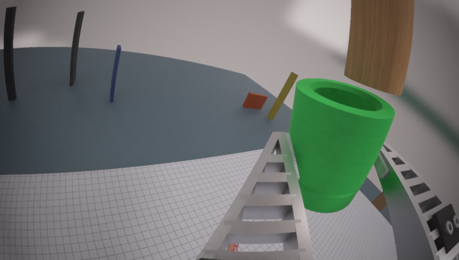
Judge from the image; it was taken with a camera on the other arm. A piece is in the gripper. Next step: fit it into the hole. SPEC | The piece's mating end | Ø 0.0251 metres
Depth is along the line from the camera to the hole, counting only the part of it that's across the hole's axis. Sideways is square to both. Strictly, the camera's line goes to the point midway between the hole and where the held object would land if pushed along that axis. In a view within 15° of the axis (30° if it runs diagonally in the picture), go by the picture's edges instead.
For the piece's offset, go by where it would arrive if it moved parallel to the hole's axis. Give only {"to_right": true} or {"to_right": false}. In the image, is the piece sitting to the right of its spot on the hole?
{"to_right": true}
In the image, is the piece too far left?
No
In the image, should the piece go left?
Yes
